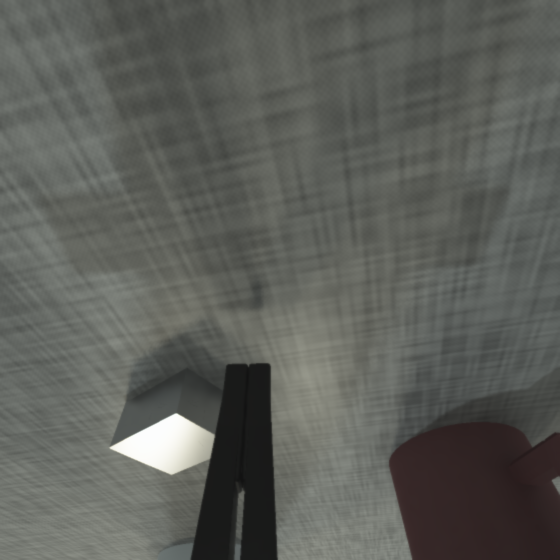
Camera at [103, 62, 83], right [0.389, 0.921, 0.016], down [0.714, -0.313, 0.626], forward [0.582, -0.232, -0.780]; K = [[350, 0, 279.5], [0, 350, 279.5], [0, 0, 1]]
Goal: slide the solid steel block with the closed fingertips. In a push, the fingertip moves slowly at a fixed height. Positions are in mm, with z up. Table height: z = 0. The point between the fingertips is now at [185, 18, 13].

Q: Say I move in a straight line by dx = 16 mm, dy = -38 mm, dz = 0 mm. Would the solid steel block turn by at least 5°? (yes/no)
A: yes

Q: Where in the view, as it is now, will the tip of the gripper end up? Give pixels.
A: [177, 420]

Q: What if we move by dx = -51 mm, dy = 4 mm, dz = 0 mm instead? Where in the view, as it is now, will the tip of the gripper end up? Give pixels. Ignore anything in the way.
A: [169, 245]

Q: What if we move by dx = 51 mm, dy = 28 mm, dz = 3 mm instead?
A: [372, 433]
